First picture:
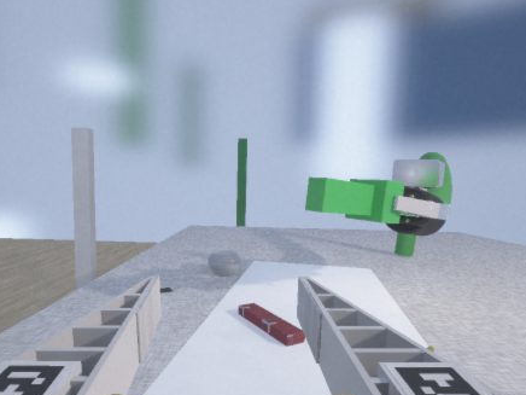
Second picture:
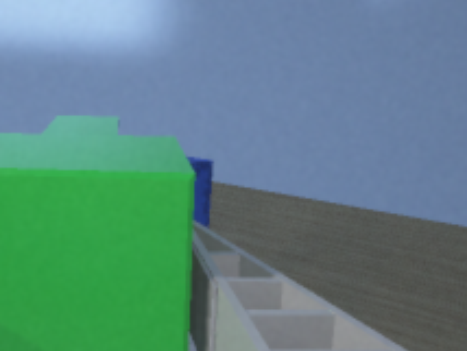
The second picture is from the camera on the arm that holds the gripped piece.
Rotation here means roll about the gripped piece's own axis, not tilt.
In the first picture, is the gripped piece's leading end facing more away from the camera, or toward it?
Toward
